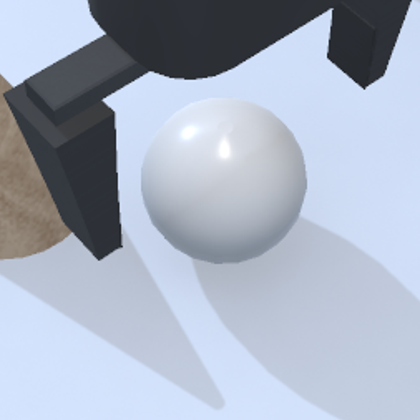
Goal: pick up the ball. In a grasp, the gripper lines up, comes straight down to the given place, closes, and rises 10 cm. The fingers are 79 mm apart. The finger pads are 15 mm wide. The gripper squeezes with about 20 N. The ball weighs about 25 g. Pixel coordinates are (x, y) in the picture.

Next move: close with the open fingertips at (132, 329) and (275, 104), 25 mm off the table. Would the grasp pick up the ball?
Yes.
